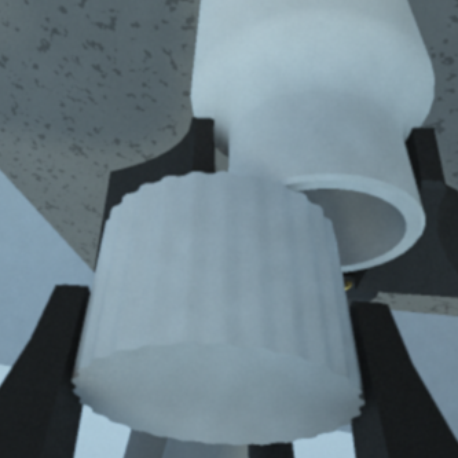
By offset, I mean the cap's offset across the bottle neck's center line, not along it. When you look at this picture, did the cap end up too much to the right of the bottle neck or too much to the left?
left

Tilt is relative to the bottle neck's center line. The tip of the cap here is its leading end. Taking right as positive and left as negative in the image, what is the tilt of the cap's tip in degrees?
-2°

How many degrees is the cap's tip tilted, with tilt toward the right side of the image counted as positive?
-2°

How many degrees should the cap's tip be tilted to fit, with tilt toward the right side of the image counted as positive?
2°

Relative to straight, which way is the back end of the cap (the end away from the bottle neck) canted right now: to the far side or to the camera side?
Camera side
